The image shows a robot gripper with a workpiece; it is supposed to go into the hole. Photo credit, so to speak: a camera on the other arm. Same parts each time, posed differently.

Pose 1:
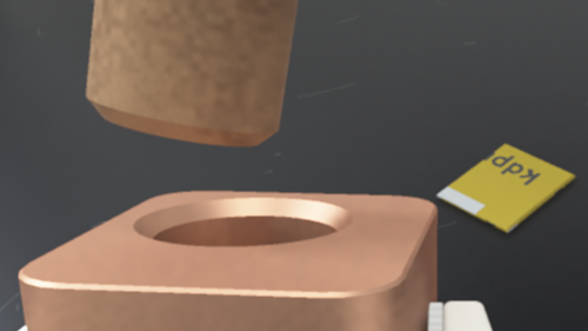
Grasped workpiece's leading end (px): (182, 129)
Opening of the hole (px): (245, 219)

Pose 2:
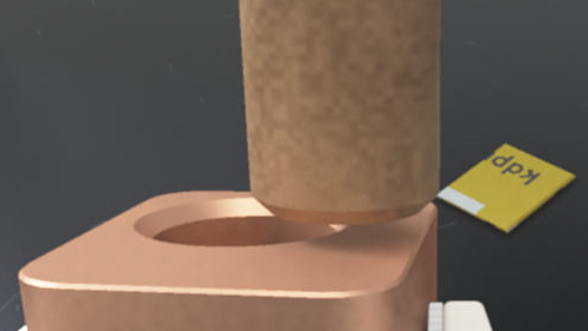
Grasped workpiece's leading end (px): (346, 207)
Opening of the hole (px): (245, 219)

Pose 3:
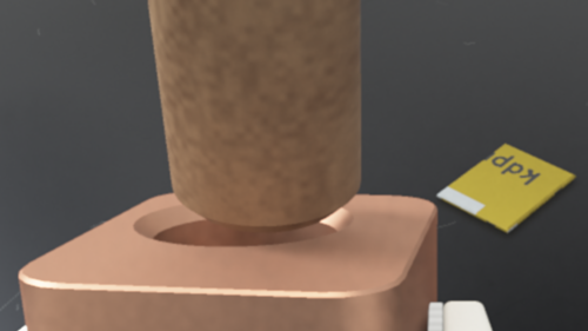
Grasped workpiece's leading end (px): (268, 194)
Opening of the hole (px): (245, 219)

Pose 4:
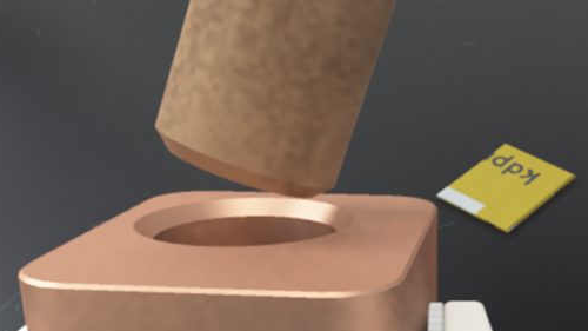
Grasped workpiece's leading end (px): (242, 171)
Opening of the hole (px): (245, 219)

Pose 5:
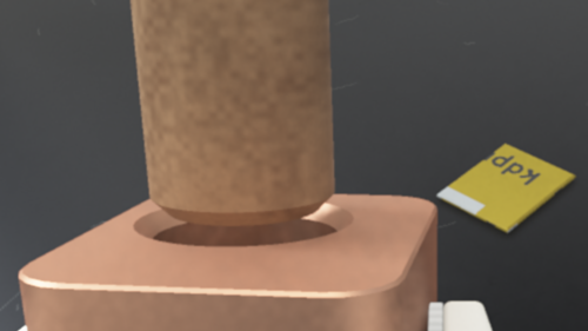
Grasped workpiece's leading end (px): (244, 209)
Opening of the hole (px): (245, 219)

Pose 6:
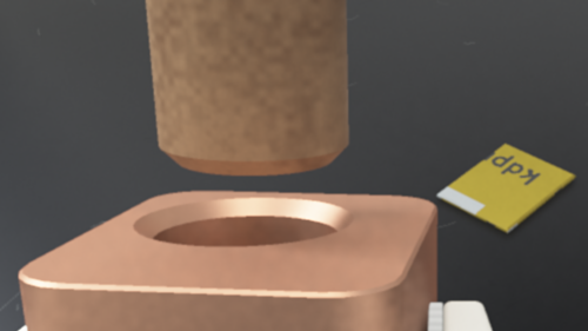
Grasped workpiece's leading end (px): (256, 159)
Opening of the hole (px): (245, 219)

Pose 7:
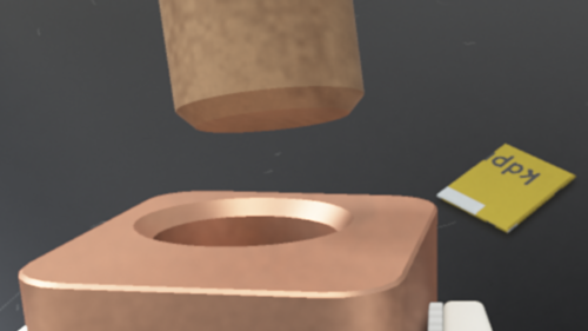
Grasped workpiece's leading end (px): (273, 120)
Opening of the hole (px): (245, 219)
